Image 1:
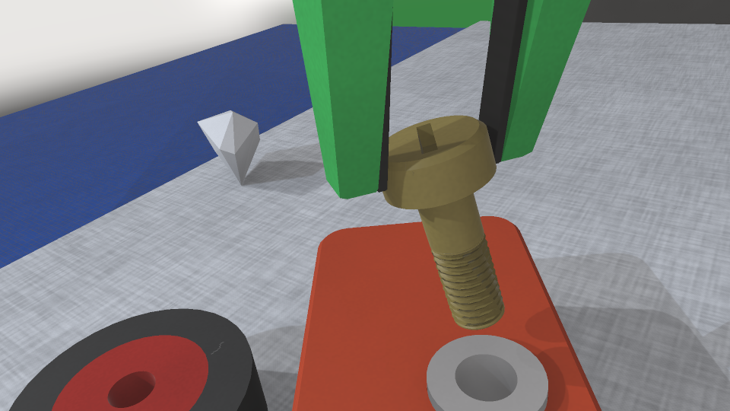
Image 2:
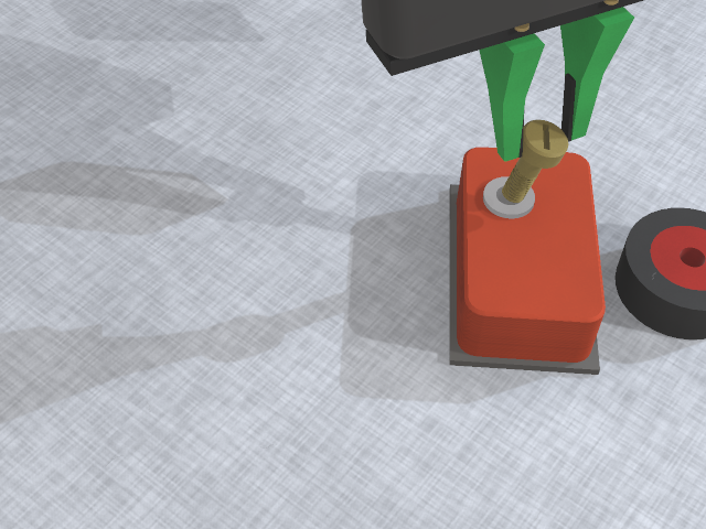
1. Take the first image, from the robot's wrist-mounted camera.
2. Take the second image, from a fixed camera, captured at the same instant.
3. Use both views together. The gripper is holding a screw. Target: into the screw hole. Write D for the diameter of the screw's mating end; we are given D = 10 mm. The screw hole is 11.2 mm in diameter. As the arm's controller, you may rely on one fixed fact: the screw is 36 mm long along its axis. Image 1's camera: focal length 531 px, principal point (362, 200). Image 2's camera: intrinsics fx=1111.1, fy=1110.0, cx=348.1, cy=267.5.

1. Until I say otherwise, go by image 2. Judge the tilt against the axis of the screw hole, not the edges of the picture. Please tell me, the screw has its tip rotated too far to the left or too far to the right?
Too far to the left.
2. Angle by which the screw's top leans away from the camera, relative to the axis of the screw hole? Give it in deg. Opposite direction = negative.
-1.0
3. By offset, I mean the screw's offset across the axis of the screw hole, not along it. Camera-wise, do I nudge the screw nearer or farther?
farther
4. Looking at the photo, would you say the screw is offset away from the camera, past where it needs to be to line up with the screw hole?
No
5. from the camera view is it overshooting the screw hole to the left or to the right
to the right
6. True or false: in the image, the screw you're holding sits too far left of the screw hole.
False
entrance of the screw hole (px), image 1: (485, 376)
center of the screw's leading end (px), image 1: (479, 313)
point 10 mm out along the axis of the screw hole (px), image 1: (485, 335)
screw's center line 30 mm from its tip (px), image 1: (436, 172)
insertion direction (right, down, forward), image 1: [0.11, 0.87, 0.48]
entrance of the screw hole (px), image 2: (509, 195)
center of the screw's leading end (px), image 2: (512, 193)
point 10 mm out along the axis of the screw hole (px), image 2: (512, 179)
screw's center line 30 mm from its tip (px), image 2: (540, 147)
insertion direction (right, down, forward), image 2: [-0.03, 0.63, 0.78]
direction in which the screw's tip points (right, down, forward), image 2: [-0.24, 0.55, 0.80]
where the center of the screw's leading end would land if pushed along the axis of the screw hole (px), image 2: (509, 208)
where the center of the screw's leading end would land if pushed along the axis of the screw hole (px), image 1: (479, 347)
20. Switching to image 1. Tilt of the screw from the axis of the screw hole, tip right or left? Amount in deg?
right, 12.6°
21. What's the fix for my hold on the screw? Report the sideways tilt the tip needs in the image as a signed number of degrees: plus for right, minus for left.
-12.6°
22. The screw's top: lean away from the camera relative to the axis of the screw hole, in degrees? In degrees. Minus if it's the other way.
1.2
